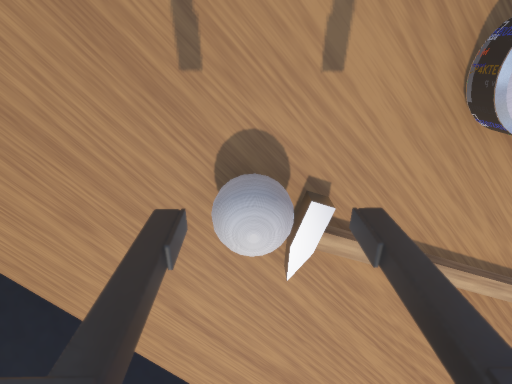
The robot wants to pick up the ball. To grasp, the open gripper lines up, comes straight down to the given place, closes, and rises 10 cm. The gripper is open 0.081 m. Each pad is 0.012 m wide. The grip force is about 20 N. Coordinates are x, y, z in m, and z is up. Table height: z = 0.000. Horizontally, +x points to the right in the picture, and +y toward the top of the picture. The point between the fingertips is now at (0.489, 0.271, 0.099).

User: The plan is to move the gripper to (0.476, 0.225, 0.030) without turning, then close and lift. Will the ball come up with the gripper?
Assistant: Yes

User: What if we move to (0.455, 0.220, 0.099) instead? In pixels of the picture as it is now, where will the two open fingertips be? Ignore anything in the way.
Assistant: (134, 296) and (277, 294)

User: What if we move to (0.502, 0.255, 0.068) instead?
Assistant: (219, 214) and (349, 213)
